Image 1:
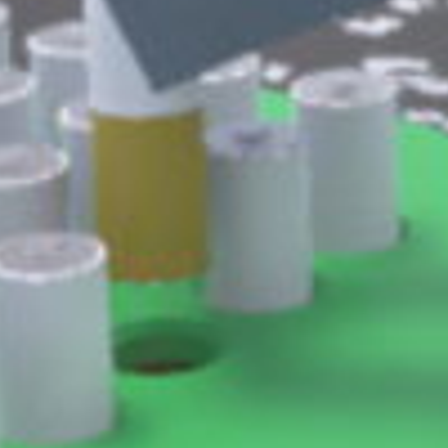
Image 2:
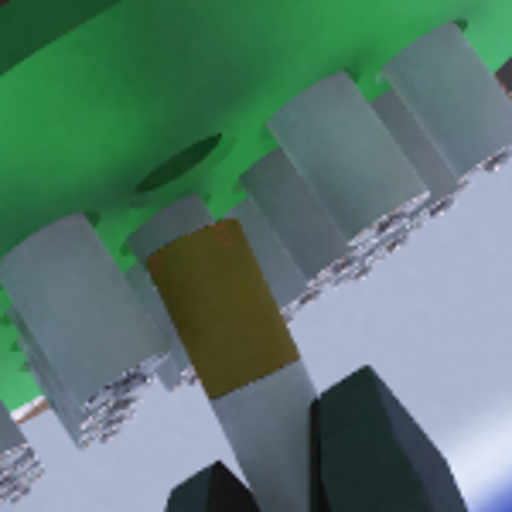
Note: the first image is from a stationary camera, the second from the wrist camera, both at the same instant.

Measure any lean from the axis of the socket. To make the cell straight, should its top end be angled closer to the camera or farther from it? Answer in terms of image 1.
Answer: It should be angled closer to the camera.
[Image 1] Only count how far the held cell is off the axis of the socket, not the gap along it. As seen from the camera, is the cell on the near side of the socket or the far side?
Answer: far
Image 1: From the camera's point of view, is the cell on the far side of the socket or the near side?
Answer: The far side
